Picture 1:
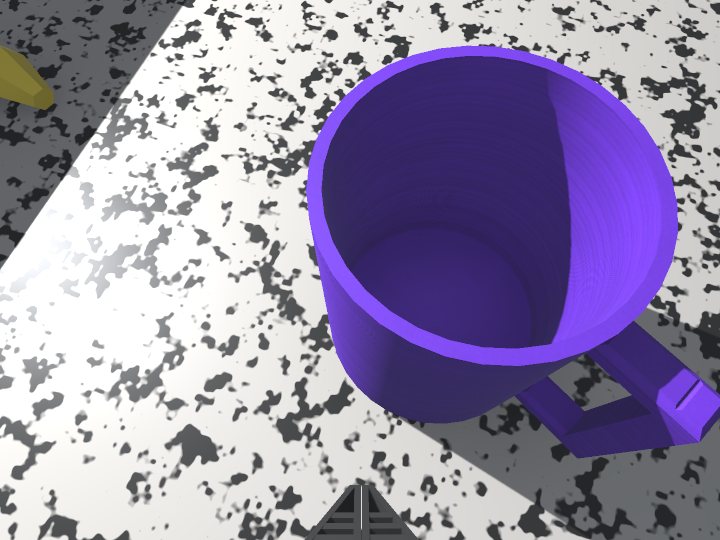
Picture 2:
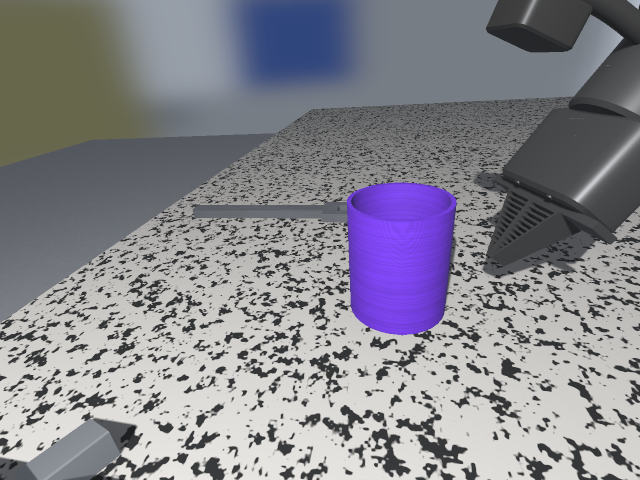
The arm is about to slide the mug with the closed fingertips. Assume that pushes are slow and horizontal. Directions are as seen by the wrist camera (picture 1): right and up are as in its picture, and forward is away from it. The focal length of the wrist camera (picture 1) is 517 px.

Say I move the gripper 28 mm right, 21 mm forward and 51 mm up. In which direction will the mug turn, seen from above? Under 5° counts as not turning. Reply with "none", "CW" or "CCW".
none
